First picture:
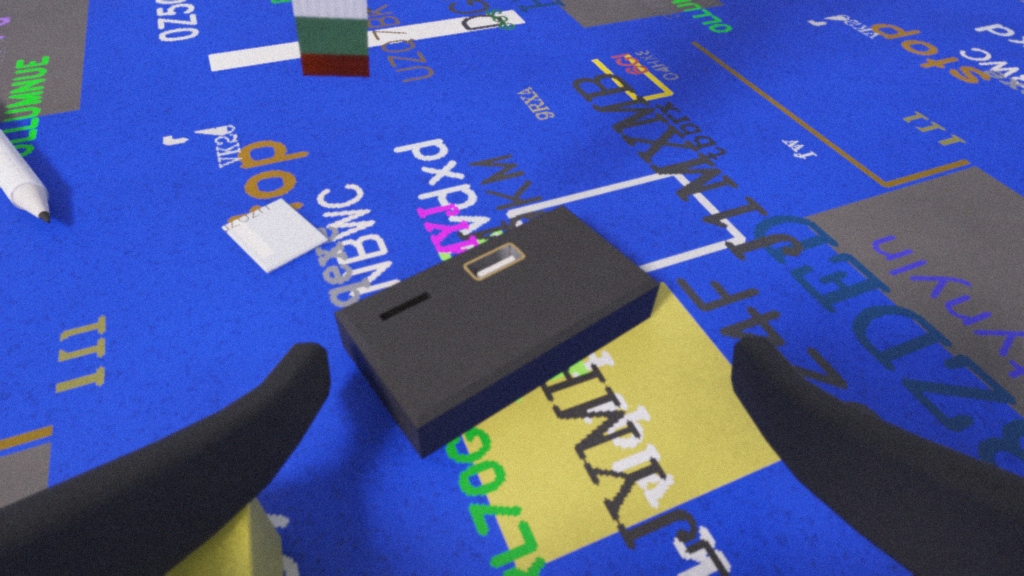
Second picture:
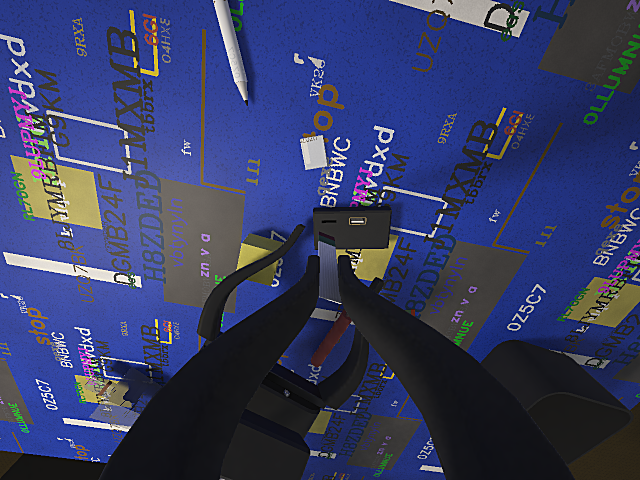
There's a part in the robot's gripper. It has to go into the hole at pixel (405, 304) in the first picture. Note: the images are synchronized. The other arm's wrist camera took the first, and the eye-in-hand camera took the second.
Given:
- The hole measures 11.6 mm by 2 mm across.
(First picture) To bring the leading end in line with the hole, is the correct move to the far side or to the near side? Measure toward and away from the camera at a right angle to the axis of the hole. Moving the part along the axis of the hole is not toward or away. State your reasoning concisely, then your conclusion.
The first picture: leading end at [336, 75], hole at [405, 304]
The second picture: leading end at [326, 234], hole at [329, 221]
Let g be the gap along the axis, d the offset away from the first picture's camera, and s the offset to the right in the first picture
s ≈ -5.5 mm
In the first picture it looks 37.8 mm out along the axis: 0.67 g + 0.74 d + 0.02 s = 37.8
In the second picture it looks 7.8 mm out along the axis: 0.34 g - 0.86 d + 0.39 s = 7.8
Solving: g = 48.3 mm, d = 7.5 mm
=> Near side
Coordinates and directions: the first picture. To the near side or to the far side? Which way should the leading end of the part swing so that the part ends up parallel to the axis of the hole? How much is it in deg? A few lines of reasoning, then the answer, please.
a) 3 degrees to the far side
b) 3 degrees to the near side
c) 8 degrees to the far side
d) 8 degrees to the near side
If it were straight, the part would be seen about 63° from end-on
It's seen about 55° from end-on
Its tail end leans 63 - 55 = 8° to the near side, so its leading end points to the far side
=> d
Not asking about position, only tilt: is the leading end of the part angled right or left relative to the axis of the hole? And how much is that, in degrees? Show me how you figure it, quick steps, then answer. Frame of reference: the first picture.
Leading end at [336, 75]
10 mm back along its center line: [331, 16]
If it were straight, that would be at [325, 12]
The difference has a component of 5.6 px right
At about 6.97 px/mm, that's 5.6 / 6.97 = 0.8 mm
Its tail end leans asin(0.8 / 10) = 5° that way, so its leading end points left
=> Left, 5 degrees
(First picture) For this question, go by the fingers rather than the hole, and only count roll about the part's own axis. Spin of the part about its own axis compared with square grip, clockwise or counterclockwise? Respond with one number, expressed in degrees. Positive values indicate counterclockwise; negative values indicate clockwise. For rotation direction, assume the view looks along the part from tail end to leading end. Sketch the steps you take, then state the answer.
Across its leading end, its midline runs from [302, 74] to [370, 76]
Square in the fingers, that would run from [306, 83] to [366, 67]
So it's rolled about 27° clockwise
=> -27
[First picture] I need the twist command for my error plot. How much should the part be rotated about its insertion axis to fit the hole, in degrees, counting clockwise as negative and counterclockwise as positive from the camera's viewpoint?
27°
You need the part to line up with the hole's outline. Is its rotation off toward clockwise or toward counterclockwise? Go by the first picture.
It's off toward clockwise.
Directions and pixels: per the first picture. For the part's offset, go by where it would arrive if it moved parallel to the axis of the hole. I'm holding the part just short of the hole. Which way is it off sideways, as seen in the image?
Left.
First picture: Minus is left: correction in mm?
5.5 mm
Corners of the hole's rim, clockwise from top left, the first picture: [378, 313], [427, 290], [432, 295], [383, 319]
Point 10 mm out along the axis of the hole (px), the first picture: [401, 271]
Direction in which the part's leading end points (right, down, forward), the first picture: [-0.14, 0.59, 0.79]
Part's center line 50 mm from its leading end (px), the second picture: [330, 298]
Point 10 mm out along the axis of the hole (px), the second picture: [329, 226]
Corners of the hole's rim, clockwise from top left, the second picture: [321, 220], [336, 220], [336, 222], [321, 222]
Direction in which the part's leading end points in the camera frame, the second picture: [-0.02, -0.54, 0.84]
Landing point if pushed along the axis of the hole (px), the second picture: [326, 210]
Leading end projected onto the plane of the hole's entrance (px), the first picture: [375, 283]
